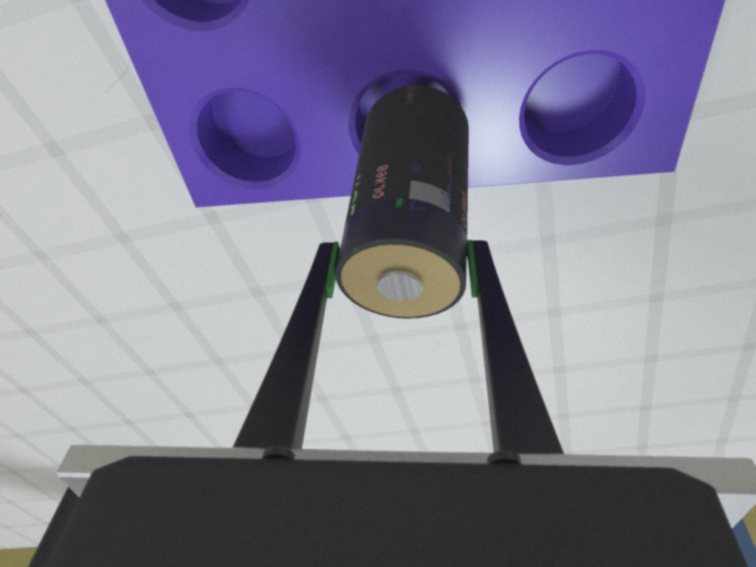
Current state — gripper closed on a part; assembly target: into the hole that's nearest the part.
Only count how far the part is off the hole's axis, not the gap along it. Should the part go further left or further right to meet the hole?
left
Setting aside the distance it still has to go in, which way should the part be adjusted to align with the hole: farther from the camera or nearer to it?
Farther
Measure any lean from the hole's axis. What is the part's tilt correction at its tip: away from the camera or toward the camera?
The tip needs 10° away from the camera.
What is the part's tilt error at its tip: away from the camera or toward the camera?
The tip is off by 10° toward the camera.
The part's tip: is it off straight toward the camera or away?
Toward, by 10°.
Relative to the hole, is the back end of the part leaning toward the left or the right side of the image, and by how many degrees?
Toward the left side, 3 degrees
